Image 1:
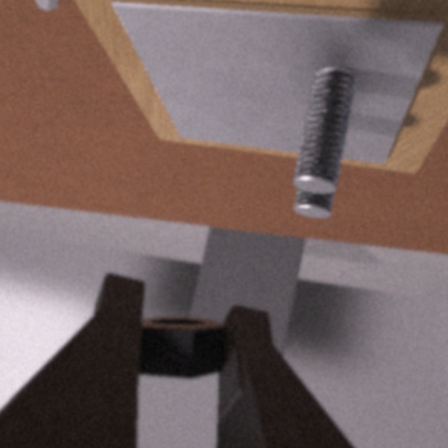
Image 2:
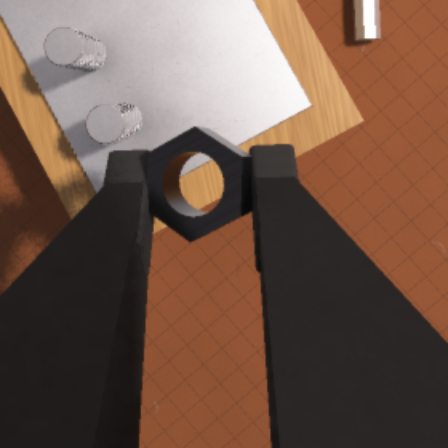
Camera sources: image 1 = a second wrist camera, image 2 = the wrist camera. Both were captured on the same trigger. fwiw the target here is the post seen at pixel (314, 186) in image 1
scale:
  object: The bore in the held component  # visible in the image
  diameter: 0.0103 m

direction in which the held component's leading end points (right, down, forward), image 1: [0.02, -1.00, 0.02]
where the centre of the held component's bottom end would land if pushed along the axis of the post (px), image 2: [214, 159]

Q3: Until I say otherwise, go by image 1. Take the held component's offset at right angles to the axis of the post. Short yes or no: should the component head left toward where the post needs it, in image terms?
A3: No

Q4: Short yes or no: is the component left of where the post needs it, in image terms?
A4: Yes
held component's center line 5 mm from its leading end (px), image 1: [176, 348]

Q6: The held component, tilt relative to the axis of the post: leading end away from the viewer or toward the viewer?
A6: toward

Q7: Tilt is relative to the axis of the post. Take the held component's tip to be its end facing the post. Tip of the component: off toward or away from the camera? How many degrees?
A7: Toward, 10°
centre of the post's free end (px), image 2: [104, 124]

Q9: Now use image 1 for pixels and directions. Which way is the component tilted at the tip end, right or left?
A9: Left
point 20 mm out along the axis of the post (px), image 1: [297, 273]
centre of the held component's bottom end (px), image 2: [207, 181]
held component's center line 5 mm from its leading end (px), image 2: [198, 182]

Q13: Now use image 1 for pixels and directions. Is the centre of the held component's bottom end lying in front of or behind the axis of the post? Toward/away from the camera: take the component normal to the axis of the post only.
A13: in front
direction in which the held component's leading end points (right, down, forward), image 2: [0.30, 0.10, 0.95]
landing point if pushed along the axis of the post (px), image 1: [218, 139]

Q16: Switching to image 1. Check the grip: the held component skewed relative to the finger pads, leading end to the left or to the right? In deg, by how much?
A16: 13° left
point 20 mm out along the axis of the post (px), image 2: [83, 128]
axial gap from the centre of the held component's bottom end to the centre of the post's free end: 36.3 mm
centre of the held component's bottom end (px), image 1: [177, 321]

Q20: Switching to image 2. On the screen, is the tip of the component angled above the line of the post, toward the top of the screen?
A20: No

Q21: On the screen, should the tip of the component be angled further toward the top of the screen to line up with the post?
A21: Yes
